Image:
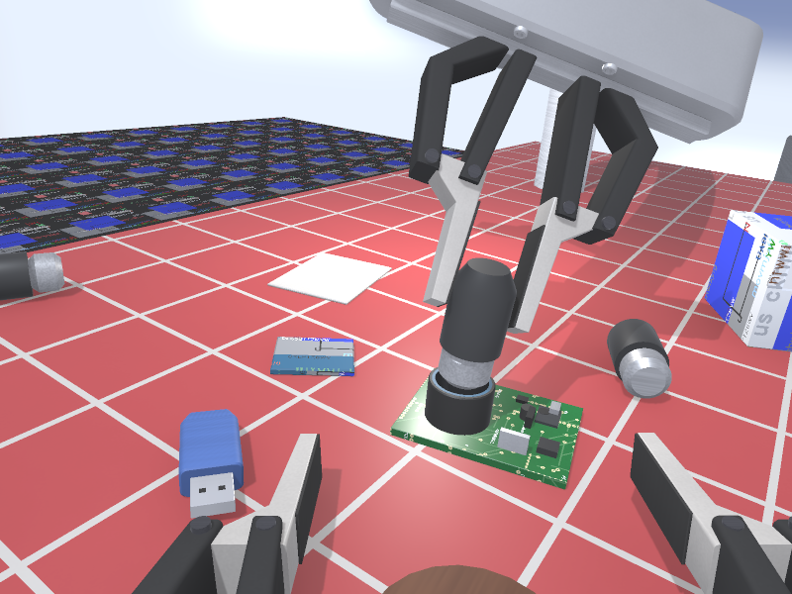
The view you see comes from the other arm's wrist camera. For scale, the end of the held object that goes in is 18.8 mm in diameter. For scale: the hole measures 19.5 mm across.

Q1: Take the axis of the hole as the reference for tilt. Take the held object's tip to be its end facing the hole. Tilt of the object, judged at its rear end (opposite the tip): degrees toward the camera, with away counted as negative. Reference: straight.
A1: 1.8°
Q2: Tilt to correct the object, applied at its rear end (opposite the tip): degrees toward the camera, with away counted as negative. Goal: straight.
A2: -1.8°
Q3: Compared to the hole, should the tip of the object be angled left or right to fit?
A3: Right.
